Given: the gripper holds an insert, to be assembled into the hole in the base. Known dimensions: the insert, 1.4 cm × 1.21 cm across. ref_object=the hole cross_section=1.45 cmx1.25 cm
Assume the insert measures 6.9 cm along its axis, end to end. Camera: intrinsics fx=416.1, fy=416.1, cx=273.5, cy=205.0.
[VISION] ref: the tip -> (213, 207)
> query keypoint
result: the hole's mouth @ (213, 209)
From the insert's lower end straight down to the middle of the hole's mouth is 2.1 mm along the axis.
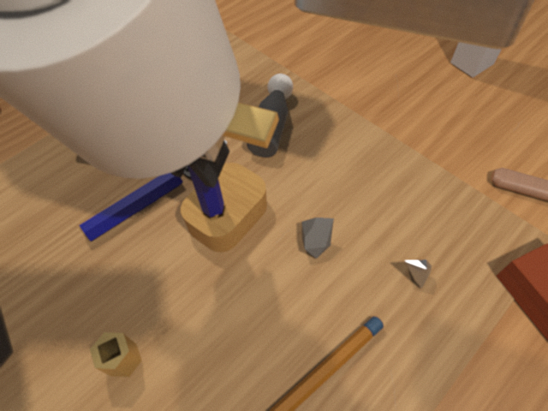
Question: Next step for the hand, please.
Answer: It's lined up and straight, so slide it straight in.
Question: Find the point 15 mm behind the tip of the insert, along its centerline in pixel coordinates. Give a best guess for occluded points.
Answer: (209, 193)
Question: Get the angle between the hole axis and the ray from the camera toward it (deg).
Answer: 33 degrees
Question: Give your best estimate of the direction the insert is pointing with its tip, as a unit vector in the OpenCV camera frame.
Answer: [0.03, 0.53, 0.85]
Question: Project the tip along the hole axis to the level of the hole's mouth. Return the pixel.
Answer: (213, 209)
